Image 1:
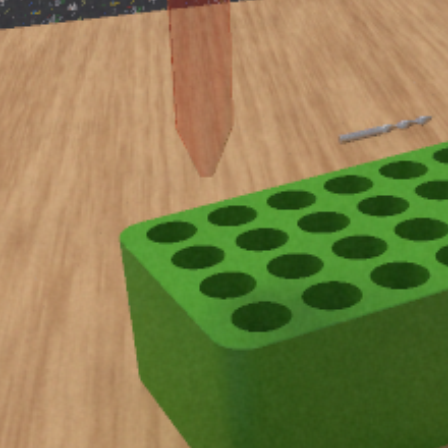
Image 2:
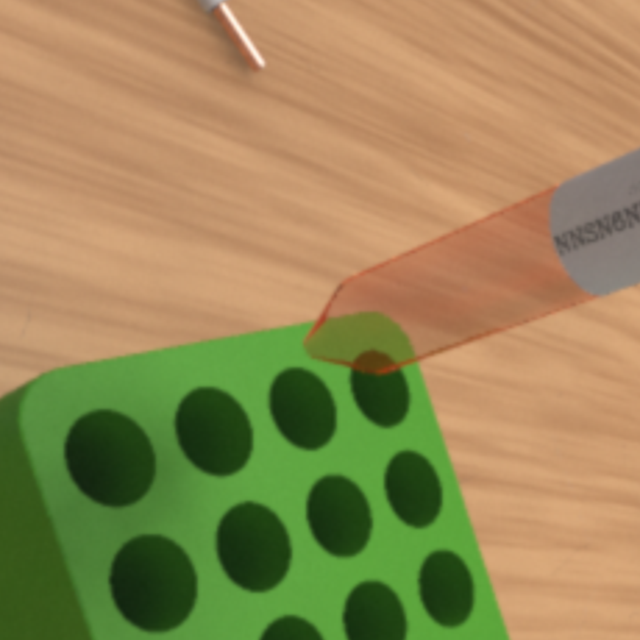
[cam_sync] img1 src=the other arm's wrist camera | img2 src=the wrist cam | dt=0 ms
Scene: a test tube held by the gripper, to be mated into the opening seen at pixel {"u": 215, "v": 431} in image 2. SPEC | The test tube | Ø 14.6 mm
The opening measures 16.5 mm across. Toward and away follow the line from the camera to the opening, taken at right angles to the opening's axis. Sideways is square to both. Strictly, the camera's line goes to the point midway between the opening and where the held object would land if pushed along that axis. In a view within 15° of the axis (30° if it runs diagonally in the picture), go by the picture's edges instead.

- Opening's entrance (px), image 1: (227, 284)
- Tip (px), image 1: (206, 174)
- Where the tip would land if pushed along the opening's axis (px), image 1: (217, 297)
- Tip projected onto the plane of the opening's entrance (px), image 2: (180, 407)
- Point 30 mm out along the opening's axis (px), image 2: (323, 386)
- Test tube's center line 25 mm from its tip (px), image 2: (425, 302)
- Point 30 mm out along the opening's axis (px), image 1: (219, 186)
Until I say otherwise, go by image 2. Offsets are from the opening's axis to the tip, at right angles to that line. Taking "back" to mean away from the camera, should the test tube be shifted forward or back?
back
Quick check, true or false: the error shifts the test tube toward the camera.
True
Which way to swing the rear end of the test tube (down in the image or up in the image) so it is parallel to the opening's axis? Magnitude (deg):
1.8 deg up
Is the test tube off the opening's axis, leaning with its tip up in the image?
Yes
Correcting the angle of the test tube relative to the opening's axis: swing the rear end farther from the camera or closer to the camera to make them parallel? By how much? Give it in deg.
1.5 deg farther
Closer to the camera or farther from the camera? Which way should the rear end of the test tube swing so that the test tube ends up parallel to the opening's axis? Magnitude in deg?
1.5 deg farther
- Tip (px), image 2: (313, 347)
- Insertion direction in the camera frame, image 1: [0.11, 0.83, 0.54]
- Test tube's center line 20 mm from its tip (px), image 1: (203, 98)
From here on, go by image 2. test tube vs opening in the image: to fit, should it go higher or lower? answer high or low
low
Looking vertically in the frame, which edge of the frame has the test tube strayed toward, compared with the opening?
The top edge
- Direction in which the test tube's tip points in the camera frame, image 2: [-0.73, 0.17, 0.67]
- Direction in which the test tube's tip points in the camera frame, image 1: [0.07, 0.83, 0.55]
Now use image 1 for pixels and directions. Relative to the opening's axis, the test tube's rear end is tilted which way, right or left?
Right
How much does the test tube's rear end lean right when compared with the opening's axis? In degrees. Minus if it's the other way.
2.3
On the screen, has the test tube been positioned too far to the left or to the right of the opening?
It has been positioned too far to the left.
